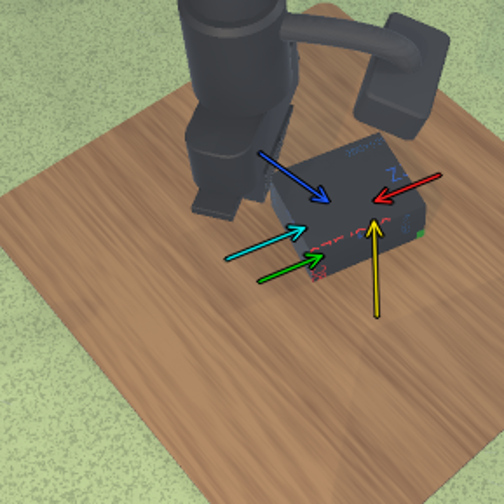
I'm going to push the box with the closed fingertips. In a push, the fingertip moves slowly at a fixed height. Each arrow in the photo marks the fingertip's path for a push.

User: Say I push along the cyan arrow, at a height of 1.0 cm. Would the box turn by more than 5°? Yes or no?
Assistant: No
